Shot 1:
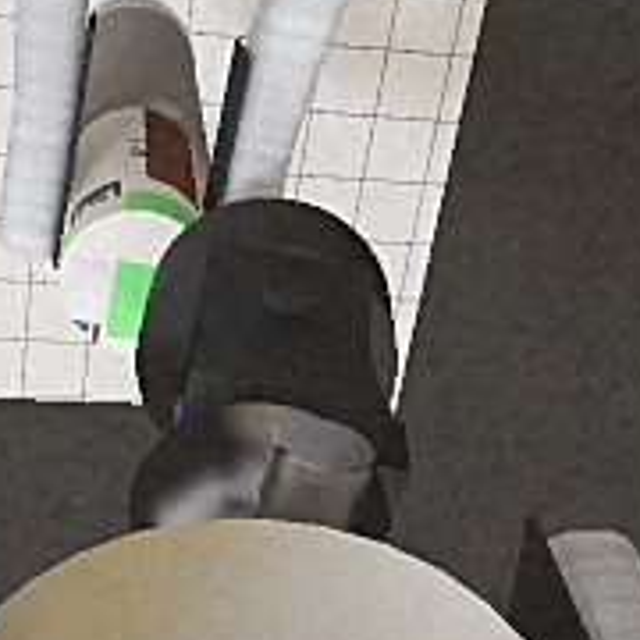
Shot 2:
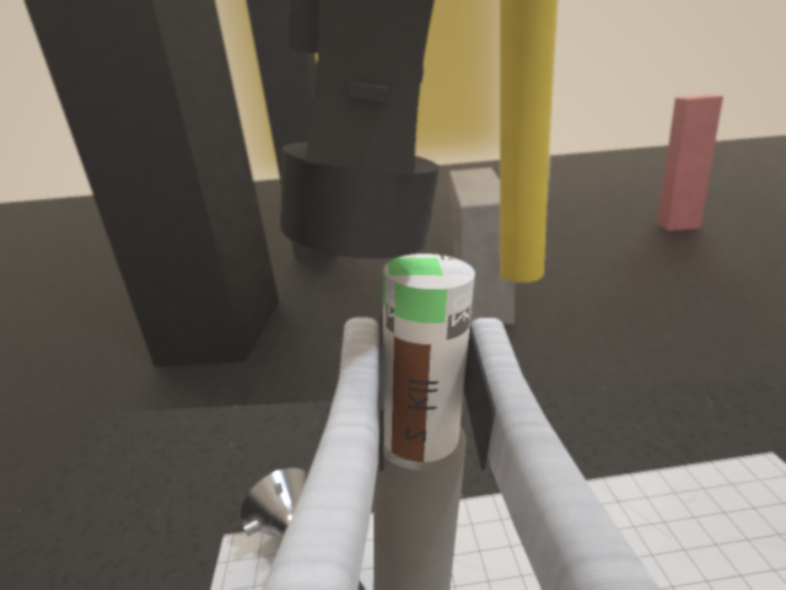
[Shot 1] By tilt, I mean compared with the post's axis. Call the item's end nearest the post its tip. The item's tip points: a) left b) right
b
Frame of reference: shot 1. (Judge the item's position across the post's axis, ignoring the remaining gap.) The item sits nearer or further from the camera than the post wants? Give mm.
Further, 1.6 mm.
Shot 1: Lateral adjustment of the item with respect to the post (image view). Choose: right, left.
Left
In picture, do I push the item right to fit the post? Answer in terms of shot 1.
No
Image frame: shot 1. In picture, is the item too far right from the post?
Yes
